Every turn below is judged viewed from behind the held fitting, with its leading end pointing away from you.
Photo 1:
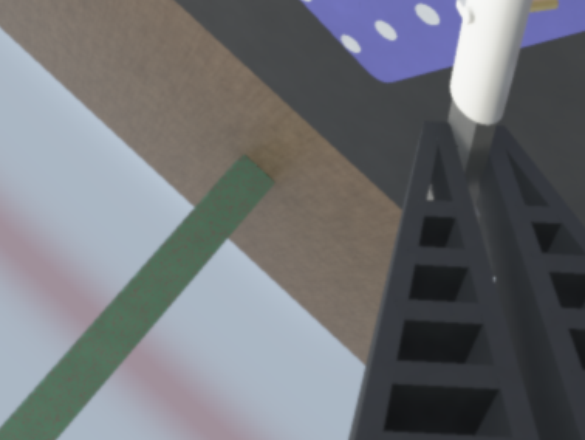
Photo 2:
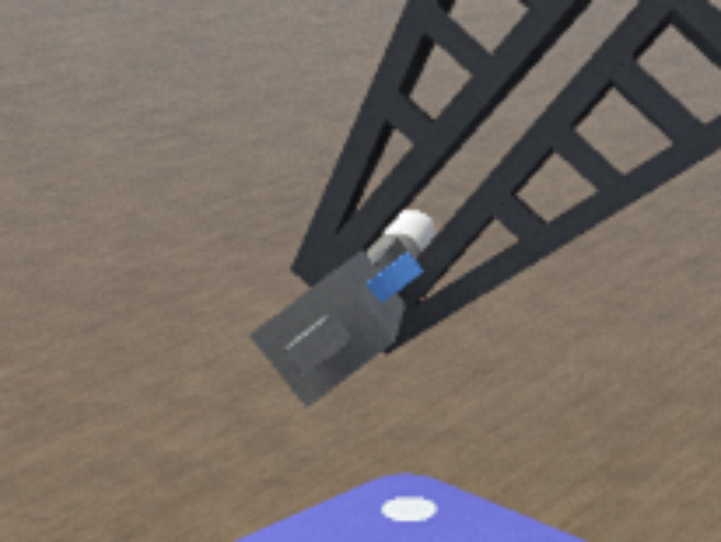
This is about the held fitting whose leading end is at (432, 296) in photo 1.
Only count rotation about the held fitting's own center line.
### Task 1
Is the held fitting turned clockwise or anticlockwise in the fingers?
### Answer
Anticlockwise
